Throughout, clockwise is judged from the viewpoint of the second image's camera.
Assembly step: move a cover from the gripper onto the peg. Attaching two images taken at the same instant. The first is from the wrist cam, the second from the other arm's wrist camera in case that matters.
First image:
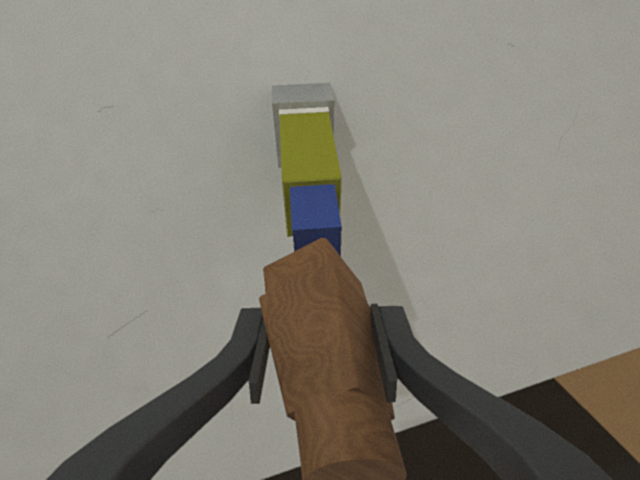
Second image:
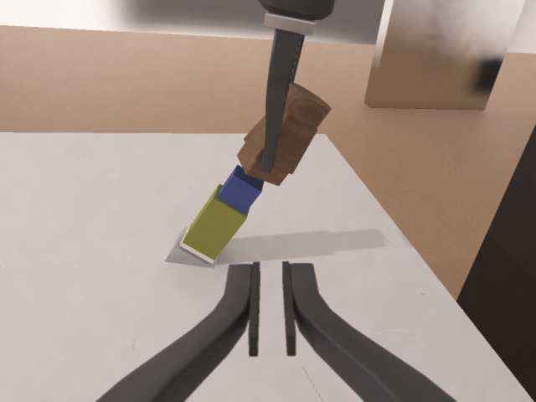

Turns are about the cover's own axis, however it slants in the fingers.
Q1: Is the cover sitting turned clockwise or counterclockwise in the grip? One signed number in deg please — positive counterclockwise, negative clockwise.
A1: 27
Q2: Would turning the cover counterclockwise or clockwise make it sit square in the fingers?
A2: Clockwise
